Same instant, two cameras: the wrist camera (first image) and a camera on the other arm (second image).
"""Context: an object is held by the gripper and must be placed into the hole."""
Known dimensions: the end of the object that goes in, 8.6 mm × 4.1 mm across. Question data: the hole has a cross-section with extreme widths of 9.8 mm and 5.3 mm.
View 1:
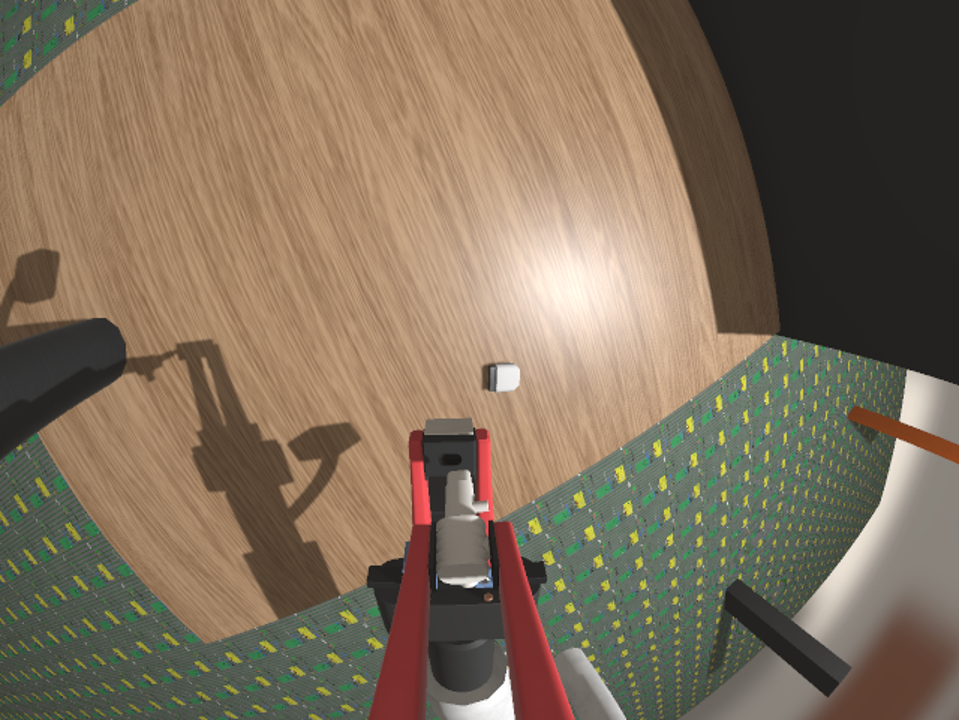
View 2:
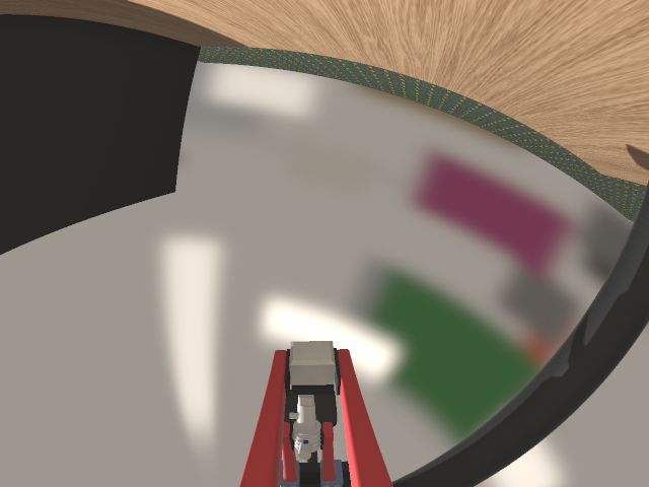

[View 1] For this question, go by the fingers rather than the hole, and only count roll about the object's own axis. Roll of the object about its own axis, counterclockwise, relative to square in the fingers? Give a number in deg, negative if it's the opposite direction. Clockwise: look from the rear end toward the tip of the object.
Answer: +7

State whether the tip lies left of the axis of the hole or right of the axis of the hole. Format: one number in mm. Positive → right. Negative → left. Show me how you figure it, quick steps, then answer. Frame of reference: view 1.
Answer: Tip at (458, 474), hole at (449, 459)
Gap along the axis ≈ 11.4 mm
Pushed straight in, it lands at (458, 458)
Its miss has a component of 9.5 px right
Scale that way ≈ 2.57 px/mm
Offset = 9.5 / 2.57 = 3.7 mm
Final answer: +3.7

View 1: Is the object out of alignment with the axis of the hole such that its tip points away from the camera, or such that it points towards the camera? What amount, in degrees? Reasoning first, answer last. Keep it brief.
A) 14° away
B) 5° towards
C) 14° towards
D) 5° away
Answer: If it were straight, the object would be seen about 32° from end-on
It's seen about 46° from end-on
Its rear end leans 46 - 32 = 14° away from the camera, so its tip points towards the camera
Final answer: C

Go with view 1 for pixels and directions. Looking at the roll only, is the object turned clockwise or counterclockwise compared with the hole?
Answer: Counterclockwise

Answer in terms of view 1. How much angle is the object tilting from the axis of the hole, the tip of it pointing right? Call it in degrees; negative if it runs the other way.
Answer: -1

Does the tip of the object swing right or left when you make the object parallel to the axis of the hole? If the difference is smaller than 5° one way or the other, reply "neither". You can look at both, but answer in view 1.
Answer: neither
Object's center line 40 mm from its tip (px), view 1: (462, 568)
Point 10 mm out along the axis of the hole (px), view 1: (448, 473)
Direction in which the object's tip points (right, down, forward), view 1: [-0.05, -0.52, 0.85]
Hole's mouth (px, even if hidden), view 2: (312, 383)
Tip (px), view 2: (305, 395)
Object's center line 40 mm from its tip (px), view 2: (307, 442)
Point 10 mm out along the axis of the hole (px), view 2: (312, 394)
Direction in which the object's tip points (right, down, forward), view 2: [0.00, -0.99, -0.17]
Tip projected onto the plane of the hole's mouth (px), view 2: (305, 382)

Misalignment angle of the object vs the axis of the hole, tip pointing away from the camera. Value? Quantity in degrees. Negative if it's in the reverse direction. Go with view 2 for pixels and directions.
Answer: +14

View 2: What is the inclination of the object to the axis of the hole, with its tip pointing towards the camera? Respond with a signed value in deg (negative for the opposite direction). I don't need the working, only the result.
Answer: -14

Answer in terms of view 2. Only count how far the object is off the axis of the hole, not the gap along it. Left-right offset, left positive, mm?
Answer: 3.7 mm

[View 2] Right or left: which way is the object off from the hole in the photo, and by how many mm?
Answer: Left, 3.7 mm
